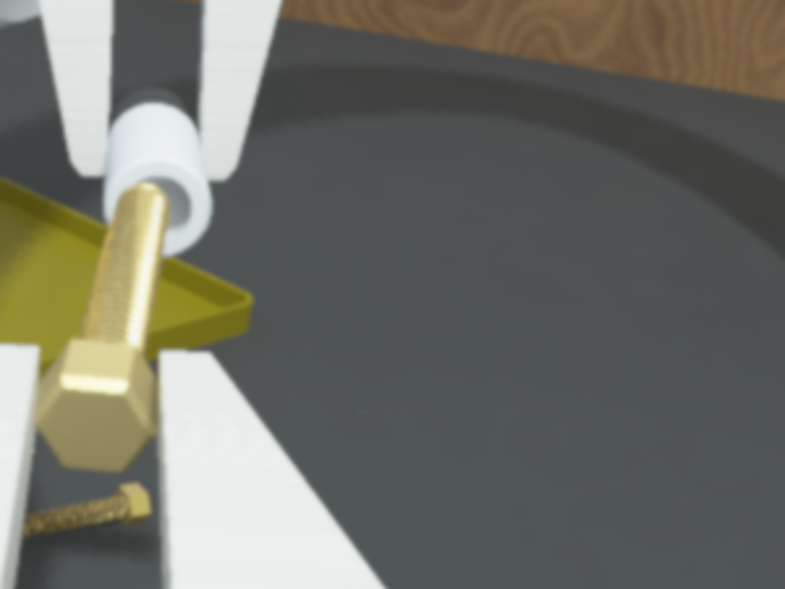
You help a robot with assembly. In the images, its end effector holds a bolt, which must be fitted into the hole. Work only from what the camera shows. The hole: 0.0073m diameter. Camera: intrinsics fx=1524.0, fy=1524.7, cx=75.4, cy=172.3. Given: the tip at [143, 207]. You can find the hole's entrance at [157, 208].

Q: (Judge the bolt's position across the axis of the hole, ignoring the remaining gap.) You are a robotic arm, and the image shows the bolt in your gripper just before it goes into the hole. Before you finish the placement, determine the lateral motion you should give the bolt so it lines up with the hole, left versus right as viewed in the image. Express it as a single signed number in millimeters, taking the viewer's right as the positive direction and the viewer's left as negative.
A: +2 mm
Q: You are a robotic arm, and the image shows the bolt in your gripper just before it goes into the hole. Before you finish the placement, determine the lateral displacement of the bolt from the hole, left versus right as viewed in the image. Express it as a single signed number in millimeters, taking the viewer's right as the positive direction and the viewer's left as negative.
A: -2 mm
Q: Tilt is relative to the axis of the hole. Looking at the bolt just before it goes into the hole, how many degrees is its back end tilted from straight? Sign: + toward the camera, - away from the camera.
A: -11°
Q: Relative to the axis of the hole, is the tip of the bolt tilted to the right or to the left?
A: Right
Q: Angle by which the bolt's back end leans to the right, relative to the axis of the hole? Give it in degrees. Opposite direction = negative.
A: -8
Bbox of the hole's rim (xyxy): [122, 175, 192, 241]
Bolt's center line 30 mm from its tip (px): [105, 373]
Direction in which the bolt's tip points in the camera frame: [0.15, -0.46, 0.87]
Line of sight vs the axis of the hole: 17°
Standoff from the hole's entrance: 1 mm
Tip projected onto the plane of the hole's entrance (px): [143, 205]
